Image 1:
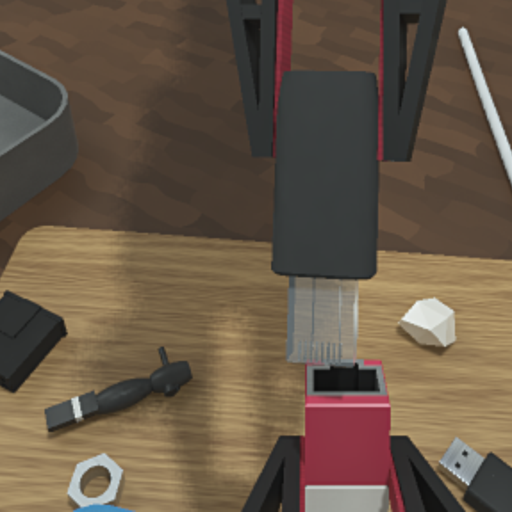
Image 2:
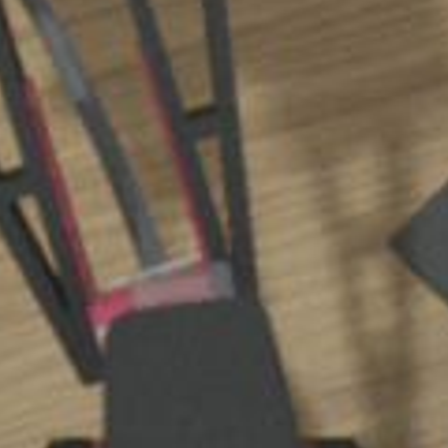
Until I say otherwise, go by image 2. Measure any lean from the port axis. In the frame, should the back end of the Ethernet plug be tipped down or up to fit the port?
up

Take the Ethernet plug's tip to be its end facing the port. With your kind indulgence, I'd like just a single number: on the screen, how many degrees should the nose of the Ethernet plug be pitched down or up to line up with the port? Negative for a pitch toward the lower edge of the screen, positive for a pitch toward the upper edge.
-15°

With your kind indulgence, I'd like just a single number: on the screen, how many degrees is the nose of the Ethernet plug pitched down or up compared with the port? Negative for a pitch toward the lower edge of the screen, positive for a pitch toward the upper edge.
+15°

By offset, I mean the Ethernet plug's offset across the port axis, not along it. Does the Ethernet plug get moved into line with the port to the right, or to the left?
left

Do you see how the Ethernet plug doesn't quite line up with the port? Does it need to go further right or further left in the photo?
It needs to go further left.

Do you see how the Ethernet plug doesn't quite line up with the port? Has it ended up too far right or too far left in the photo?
It's ended up too far right.

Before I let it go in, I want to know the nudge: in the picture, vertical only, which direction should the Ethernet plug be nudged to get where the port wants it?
Down

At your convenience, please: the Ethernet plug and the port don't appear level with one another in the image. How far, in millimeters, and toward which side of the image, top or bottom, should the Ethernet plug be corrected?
Toward the bottom, 7.5 mm

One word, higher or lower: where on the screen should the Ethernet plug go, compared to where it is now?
lower

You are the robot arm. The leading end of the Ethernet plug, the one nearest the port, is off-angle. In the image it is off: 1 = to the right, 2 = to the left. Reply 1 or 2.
2

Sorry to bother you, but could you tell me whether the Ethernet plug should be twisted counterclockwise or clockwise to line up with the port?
Counterclockwise

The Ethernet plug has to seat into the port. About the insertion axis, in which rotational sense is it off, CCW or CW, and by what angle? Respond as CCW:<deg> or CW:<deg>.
CW:10

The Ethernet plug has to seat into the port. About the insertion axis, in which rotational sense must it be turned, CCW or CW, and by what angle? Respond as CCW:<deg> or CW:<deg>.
CCW:10
